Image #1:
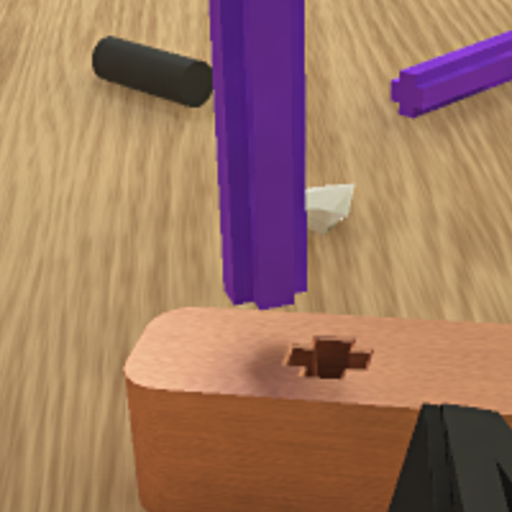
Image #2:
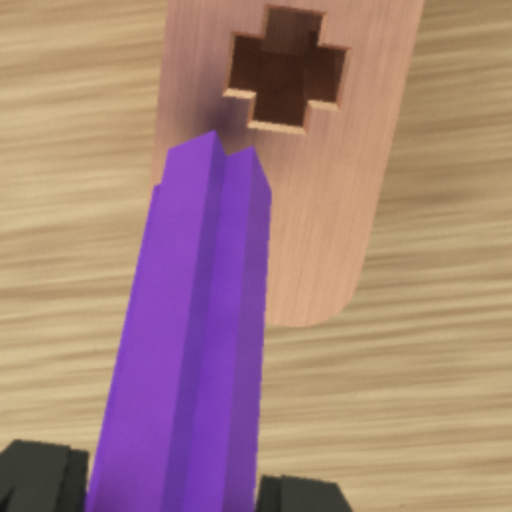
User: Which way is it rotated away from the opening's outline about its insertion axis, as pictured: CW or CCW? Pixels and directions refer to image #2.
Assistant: CCW
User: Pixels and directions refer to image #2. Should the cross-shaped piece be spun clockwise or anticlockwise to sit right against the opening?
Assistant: clockwise
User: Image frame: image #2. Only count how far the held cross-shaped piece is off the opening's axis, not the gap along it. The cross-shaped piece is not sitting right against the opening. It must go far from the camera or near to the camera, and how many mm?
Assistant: Near to the camera, by 12.9 mm.
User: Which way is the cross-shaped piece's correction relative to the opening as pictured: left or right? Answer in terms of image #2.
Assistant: Right
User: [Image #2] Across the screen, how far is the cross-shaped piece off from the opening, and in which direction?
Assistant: 8.4 mm to the left
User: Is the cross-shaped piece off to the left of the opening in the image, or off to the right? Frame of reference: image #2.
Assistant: It's off to the left.
